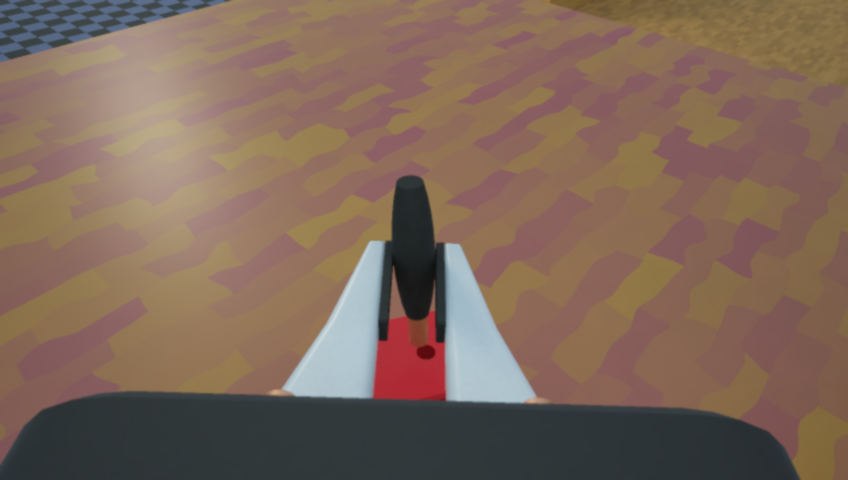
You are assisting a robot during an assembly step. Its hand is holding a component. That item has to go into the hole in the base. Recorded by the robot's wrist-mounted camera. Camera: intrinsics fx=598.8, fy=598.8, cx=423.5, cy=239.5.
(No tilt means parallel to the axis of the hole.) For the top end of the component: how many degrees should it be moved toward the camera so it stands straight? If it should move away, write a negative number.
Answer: +4°
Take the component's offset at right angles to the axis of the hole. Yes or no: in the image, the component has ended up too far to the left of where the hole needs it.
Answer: Yes
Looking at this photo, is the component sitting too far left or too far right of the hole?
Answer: It's sitting too far left.
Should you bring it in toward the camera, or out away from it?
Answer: Out away from it
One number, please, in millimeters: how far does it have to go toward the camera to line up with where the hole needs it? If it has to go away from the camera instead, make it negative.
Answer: -3.5 mm
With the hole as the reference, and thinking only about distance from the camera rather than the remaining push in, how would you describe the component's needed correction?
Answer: Further from the camera
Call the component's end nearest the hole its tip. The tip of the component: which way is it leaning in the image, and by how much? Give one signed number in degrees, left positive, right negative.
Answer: -4°
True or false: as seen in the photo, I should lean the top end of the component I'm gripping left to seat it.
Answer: False
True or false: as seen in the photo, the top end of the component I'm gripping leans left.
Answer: True
